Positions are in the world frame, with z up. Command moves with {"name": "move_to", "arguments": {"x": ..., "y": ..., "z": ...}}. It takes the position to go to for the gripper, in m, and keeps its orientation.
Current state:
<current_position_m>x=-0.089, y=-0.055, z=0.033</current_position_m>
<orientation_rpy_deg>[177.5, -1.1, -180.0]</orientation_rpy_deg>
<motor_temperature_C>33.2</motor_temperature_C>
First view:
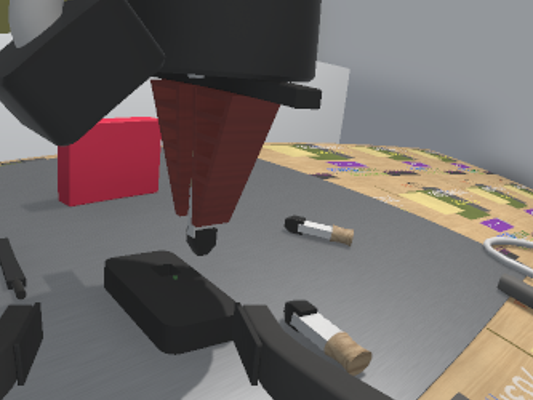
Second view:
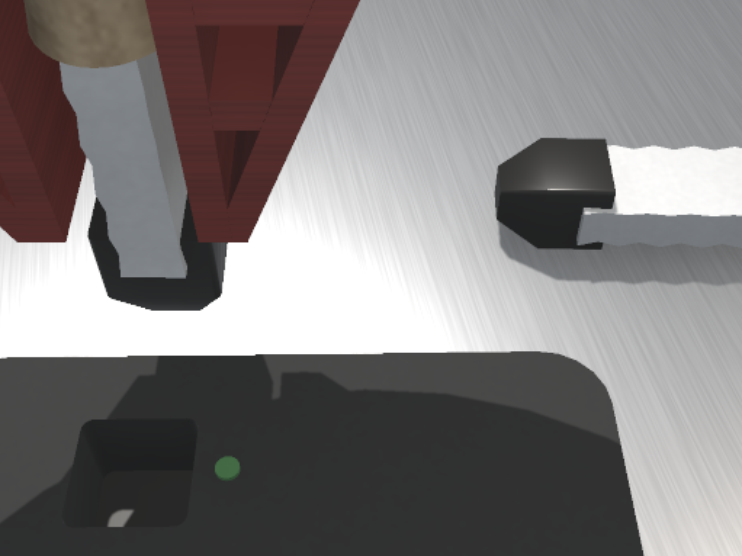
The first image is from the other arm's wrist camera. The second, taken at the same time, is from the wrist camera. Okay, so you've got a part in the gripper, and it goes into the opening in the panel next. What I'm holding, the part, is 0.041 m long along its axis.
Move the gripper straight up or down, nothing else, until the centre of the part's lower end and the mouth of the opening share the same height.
{"name": "move_to", "arguments": {"x": -0.089, "y": -0.055, "z": 0.026}}
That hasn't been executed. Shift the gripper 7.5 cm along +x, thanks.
{"name": "move_to", "arguments": {"x": -0.014, "y": -0.055, "z": 0.033}}
